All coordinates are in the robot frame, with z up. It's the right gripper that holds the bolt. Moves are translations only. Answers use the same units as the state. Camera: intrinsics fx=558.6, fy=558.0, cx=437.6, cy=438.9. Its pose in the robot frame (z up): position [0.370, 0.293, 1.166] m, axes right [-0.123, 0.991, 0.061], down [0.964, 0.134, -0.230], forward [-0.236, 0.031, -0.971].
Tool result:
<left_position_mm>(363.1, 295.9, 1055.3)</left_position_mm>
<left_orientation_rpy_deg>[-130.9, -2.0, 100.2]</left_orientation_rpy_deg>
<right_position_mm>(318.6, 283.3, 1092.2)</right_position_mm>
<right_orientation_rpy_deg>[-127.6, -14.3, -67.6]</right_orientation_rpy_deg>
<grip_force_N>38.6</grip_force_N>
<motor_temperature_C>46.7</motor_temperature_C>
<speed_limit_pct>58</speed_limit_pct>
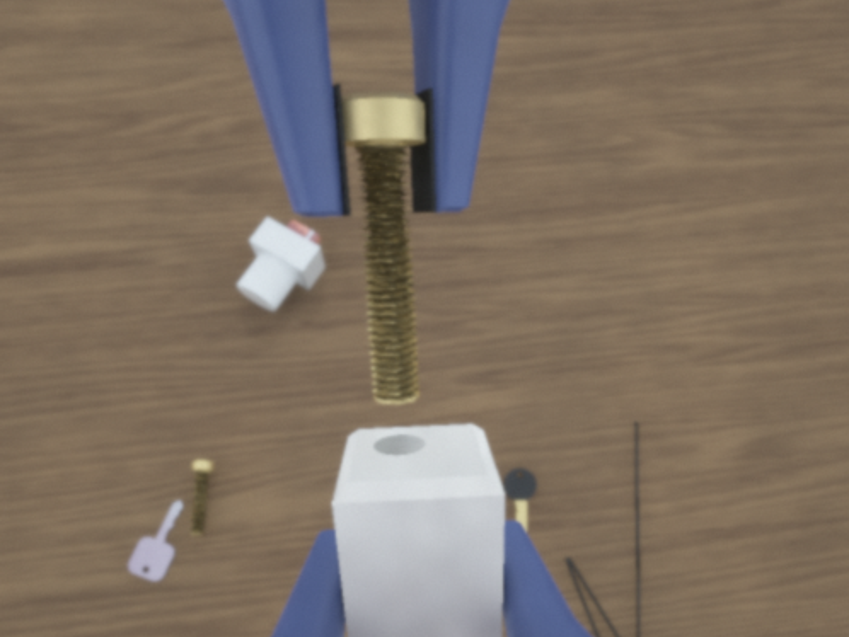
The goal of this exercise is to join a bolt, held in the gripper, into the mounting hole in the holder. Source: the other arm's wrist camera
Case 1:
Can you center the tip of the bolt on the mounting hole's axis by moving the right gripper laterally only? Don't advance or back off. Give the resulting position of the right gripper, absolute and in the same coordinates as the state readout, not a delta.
(318.6, 283.3, 1092.2)
